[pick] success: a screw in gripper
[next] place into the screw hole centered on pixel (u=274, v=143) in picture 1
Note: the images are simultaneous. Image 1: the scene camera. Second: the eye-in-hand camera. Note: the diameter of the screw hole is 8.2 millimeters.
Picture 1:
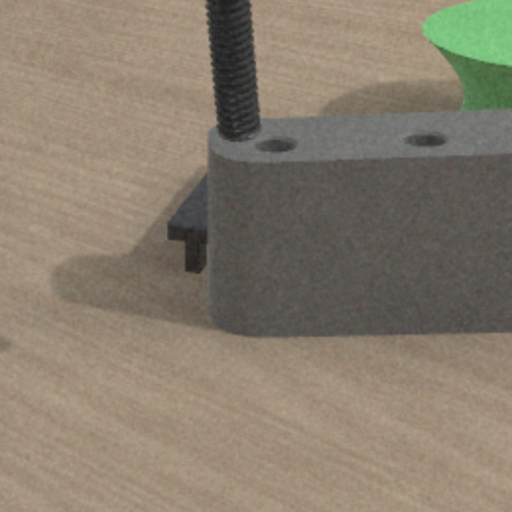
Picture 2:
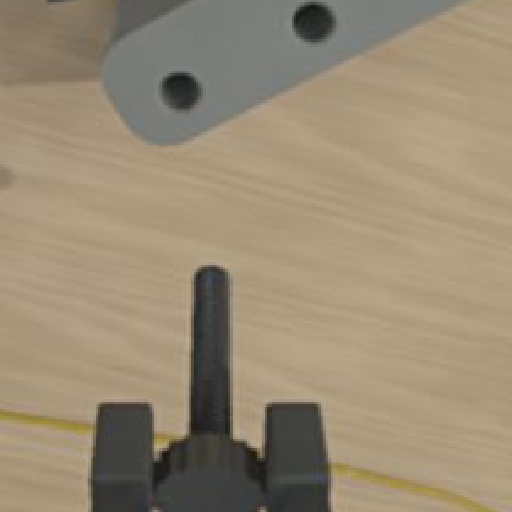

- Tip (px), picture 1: (239, 132)
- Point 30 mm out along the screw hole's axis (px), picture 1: (277, 3)
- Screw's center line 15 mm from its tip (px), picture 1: (233, 58)
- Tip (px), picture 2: (211, 278)
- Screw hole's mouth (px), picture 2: (179, 93)
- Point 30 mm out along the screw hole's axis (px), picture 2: (177, 158)
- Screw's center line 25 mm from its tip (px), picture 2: (210, 368)
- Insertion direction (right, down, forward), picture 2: [0.00, -0.55, 0.84]
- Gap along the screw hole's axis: 15.1 mm
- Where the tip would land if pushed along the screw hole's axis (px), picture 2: (210, 240)
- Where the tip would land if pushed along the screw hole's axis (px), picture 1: (238, 208)
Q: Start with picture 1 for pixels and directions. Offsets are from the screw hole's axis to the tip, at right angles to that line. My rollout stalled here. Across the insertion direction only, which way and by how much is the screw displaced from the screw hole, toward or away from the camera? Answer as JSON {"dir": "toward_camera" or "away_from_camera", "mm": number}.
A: {"dir": "toward_camera", "mm": 34.0}
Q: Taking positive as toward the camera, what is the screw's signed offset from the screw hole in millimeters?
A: +34.0 mm
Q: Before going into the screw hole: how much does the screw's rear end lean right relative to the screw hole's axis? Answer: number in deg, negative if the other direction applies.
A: -5
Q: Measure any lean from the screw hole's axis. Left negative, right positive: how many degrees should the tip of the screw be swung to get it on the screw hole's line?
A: -5°
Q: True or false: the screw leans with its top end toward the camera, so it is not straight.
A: True
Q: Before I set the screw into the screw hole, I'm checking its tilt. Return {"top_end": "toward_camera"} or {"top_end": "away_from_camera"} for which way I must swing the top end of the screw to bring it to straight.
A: {"top_end": "away_from_camera"}
